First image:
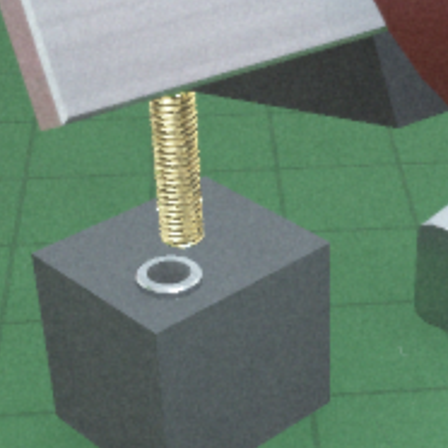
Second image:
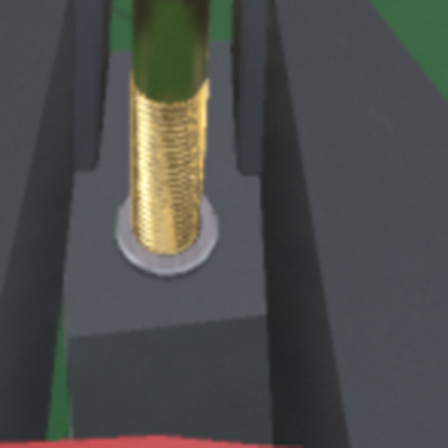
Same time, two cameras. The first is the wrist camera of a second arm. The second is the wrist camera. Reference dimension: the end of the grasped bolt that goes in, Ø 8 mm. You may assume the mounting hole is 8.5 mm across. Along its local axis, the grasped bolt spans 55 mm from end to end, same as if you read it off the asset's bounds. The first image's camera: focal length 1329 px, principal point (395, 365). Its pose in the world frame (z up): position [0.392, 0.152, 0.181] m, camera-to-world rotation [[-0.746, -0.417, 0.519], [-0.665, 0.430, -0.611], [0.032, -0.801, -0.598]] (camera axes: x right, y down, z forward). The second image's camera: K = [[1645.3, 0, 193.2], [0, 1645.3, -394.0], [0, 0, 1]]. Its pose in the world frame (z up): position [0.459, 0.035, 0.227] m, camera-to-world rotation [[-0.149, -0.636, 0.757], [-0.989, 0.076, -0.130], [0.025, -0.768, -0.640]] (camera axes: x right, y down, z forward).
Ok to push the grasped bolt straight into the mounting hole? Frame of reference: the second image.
Not yet. Move the grasped bolt 6.5 mm away from the camera. Then guide it straight in.
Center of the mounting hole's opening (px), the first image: (168, 272)
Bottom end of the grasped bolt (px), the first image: (182, 237)
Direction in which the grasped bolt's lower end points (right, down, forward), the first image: [-0.03, 0.80, 0.60]
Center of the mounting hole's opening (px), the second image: (166, 223)
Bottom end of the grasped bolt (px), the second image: (165, 224)
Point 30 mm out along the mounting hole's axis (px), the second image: (171, 77)
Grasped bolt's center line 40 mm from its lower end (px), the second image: (170, 9)
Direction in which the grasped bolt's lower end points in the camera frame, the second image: [-0.03, 0.77, 0.64]
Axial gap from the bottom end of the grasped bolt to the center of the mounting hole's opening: 11.0 mm
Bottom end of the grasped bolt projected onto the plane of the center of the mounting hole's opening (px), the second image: (163, 273)
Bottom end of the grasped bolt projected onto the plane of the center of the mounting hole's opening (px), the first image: (186, 287)
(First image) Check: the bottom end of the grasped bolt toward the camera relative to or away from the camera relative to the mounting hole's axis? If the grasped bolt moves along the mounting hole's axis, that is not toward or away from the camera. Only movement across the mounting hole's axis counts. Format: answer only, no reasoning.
Toward
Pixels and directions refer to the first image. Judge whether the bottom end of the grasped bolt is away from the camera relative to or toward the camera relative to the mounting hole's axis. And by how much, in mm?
Toward, 5.7 mm
